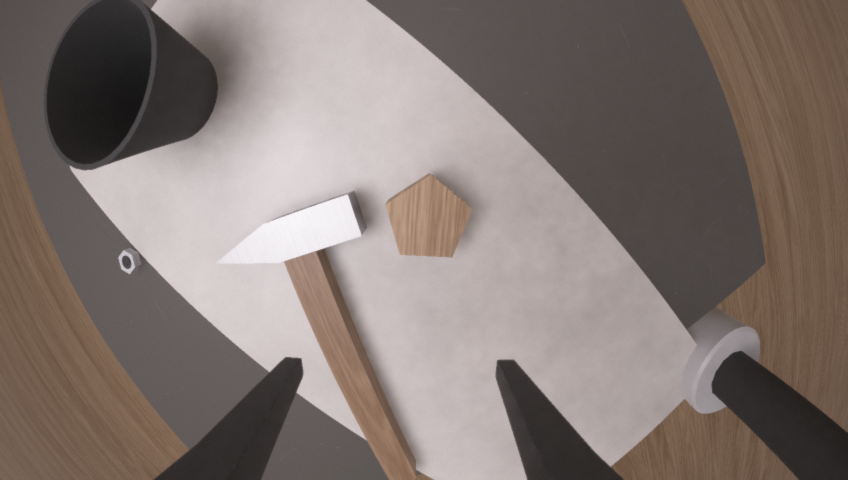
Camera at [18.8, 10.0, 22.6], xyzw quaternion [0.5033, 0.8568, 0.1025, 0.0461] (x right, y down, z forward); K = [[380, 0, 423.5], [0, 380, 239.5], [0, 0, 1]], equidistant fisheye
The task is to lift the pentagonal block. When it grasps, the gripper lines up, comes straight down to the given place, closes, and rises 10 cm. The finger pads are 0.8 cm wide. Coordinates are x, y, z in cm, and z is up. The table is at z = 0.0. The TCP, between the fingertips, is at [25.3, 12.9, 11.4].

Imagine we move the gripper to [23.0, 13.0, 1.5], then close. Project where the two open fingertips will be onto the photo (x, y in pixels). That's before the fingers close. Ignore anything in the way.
[365, 246] and [483, 246]

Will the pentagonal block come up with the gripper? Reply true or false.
true

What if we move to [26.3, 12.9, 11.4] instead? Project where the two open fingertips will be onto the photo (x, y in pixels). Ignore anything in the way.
[293, 385] and [480, 388]

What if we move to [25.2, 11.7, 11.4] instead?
[273, 349] and [468, 353]
